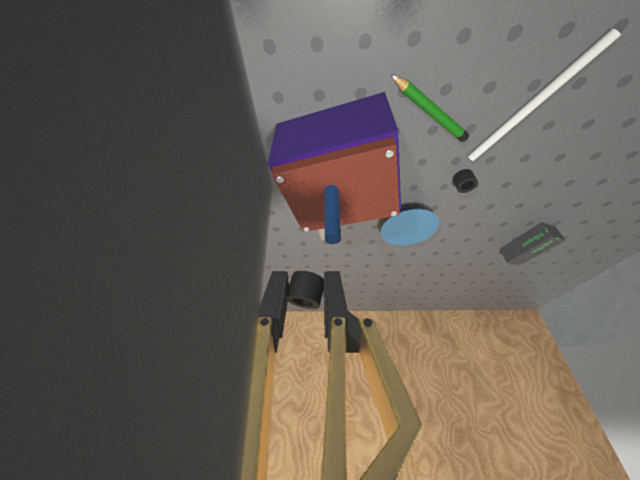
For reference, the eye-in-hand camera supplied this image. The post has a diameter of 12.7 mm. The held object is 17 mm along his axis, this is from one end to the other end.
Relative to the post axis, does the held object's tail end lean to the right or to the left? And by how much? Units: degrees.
left, 12°

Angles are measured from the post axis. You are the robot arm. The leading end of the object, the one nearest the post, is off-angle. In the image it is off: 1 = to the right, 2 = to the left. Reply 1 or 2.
1

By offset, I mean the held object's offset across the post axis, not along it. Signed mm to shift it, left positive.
-16.8 mm

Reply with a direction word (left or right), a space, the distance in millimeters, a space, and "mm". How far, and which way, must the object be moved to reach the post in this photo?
right 16.8 mm

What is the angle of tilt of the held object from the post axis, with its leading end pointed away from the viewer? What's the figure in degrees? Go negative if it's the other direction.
-4

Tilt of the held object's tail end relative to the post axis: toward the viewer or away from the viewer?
away

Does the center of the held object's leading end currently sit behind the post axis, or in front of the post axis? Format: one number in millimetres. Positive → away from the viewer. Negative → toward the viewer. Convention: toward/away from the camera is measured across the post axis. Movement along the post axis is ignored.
+1.4

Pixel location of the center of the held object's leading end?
(308, 278)

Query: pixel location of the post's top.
(332, 239)

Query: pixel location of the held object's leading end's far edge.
(309, 284)

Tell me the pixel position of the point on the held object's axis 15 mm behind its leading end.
(303, 299)

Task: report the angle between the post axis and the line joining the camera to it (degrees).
53°

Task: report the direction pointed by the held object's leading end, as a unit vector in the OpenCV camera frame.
[0.22, -0.82, 0.53]

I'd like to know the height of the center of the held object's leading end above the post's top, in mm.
32.1 mm

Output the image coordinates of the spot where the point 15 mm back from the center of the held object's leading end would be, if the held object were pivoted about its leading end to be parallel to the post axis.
(308, 299)

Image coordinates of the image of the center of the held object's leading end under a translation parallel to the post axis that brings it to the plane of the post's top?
(310, 240)
